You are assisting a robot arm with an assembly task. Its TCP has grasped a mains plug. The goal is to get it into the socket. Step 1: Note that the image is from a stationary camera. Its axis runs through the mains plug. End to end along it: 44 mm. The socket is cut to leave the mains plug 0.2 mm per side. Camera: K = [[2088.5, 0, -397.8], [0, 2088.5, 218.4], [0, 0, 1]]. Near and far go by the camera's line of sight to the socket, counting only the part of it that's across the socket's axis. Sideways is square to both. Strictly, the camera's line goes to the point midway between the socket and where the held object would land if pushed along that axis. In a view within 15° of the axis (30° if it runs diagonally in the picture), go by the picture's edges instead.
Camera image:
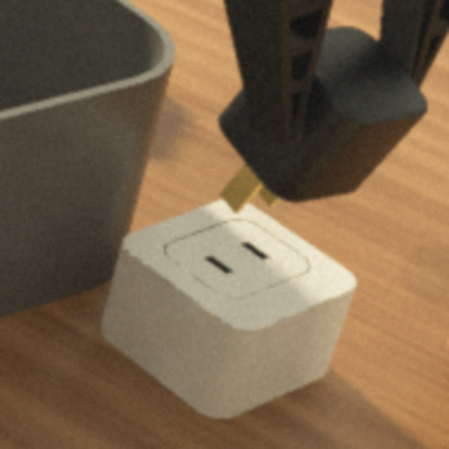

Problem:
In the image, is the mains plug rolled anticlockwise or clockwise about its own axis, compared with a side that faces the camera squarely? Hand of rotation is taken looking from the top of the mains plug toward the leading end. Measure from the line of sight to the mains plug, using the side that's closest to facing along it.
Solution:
Clockwise
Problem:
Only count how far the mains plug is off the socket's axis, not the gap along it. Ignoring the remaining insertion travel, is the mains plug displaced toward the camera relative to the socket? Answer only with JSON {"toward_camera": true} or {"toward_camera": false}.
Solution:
{"toward_camera": true}
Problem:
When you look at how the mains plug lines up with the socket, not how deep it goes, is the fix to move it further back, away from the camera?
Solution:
Yes
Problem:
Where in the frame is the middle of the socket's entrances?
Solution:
(237, 257)
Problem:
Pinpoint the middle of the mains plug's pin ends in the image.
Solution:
(245, 201)
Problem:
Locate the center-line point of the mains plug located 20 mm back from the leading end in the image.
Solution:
(295, 144)
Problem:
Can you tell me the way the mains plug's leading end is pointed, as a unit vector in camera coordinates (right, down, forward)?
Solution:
[-0.36, 0.65, 0.67]
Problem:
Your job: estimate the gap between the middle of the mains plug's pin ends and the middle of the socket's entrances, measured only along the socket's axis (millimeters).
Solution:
18.7
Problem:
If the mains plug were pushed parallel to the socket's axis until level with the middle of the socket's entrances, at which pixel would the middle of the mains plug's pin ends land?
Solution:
(227, 265)
